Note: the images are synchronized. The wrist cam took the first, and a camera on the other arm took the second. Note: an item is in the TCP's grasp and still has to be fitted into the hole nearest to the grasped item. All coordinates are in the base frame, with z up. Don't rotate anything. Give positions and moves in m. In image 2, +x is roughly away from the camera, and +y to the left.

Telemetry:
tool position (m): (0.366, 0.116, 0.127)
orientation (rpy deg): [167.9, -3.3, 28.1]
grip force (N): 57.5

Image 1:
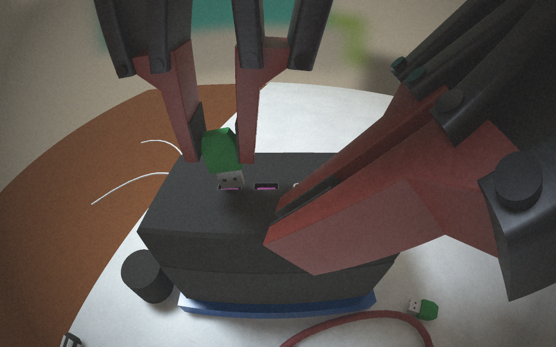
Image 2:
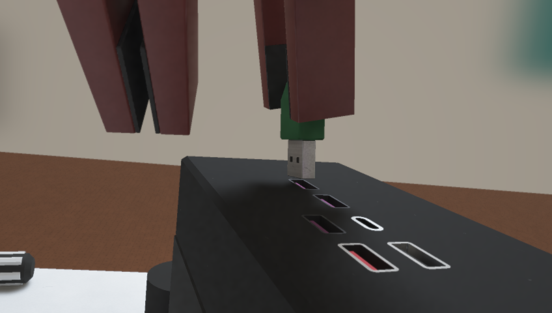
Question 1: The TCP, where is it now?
(0.366, 0.116, 0.127)

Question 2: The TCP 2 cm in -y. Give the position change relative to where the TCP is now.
(0.000, -0.020, 0.000)
